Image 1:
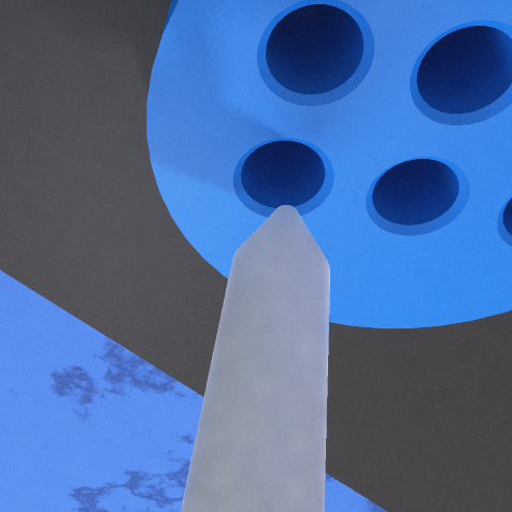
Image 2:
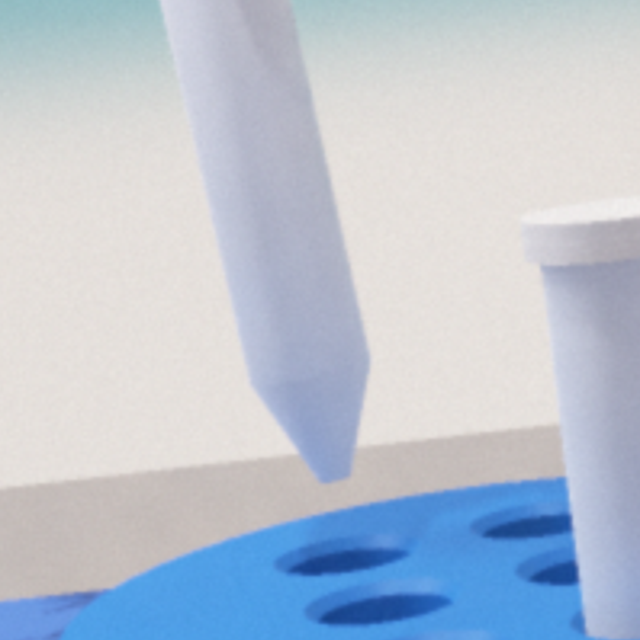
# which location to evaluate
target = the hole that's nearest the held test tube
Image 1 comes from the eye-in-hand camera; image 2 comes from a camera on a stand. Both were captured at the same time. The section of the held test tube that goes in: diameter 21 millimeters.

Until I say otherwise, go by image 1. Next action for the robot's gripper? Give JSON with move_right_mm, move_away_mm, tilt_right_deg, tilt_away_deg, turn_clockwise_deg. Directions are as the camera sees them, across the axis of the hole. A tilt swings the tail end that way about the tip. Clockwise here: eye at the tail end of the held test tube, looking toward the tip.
{"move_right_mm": -0.1, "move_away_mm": -0.1, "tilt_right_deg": 8, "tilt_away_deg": -1, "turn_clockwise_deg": 0}
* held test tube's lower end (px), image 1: [286, 213]
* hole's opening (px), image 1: [283, 180]
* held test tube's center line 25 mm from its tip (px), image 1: [277, 291]
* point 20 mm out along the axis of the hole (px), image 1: [288, 231]
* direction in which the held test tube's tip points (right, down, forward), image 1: [0.20, -0.61, 0.77]
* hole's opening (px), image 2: [347, 554]
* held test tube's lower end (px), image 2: [335, 479]
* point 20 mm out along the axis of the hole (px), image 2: [329, 442]
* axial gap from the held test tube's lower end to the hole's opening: 13.4 mm
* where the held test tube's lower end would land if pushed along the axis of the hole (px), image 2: [347, 554]
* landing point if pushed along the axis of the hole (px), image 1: [283, 180]

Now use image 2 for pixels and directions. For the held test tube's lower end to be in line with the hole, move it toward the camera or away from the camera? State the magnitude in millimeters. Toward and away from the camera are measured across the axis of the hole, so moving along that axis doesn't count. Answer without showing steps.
0.1 mm away

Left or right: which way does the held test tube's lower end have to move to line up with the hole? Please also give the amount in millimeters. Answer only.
0.0 mm
